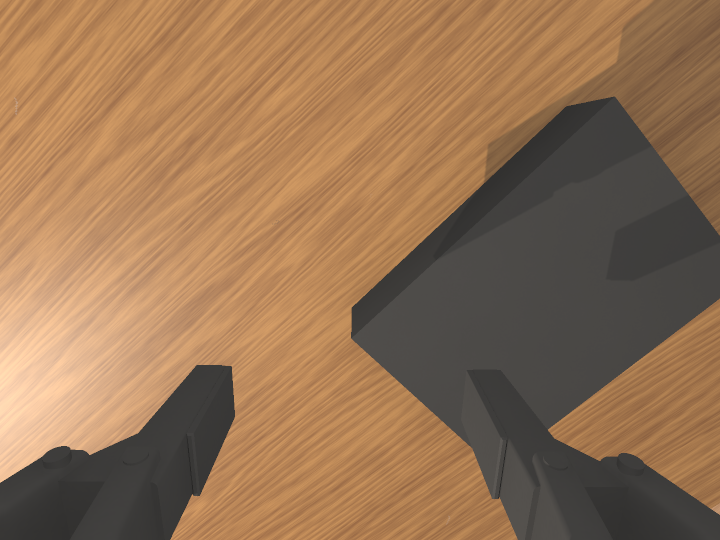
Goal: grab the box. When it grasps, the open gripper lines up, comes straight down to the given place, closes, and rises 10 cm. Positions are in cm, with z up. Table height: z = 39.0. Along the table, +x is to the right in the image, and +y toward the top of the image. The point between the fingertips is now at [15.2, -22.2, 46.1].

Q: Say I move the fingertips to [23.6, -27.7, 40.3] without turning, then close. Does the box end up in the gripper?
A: No.

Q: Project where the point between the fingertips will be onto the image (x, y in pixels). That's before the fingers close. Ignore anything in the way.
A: [529, 425]
